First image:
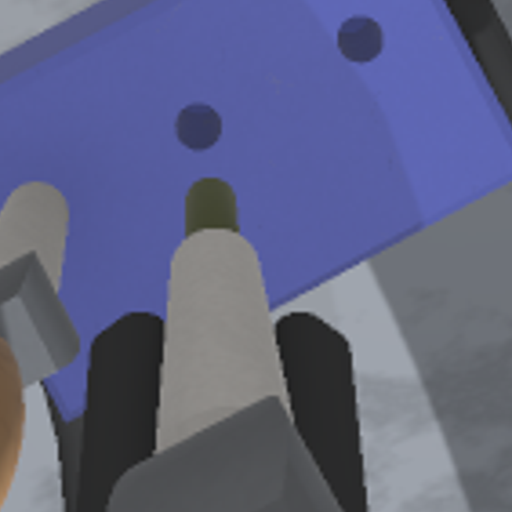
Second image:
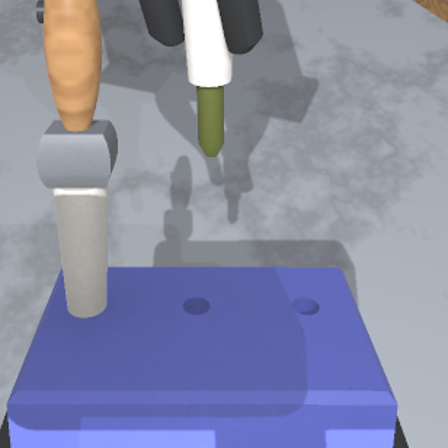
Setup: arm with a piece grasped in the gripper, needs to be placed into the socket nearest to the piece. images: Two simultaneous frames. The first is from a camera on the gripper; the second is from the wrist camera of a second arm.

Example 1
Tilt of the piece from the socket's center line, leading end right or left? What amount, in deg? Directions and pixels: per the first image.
Left, 1.7°
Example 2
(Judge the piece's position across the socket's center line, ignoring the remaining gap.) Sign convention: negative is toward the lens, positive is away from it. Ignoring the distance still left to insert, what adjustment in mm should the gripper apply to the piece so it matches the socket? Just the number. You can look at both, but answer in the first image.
3
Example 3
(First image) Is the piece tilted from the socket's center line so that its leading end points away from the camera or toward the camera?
Toward
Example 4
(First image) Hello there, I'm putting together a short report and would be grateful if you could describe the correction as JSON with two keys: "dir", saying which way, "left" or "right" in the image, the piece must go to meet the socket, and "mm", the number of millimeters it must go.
{"dir": "left", "mm": 1}
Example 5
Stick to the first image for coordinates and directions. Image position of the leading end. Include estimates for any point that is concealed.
(209, 189)
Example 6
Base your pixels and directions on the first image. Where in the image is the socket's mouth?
(198, 126)
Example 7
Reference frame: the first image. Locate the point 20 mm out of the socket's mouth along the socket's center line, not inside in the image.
(197, 189)
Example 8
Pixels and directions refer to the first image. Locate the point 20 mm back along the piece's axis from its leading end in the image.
(217, 312)
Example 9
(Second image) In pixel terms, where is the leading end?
(211, 154)
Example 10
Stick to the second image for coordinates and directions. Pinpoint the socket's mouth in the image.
(196, 305)
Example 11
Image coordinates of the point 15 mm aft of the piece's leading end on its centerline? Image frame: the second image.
(209, 72)
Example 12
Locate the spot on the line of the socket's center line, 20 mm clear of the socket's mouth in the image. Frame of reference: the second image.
(197, 205)
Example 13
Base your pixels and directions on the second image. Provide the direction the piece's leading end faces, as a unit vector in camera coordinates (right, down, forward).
[0.02, 0.92, 0.39]
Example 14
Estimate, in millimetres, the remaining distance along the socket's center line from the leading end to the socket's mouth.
29 mm
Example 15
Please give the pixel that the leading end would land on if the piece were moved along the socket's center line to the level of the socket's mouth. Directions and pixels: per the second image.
(209, 299)
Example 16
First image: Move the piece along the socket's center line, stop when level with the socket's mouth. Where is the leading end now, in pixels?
(209, 99)
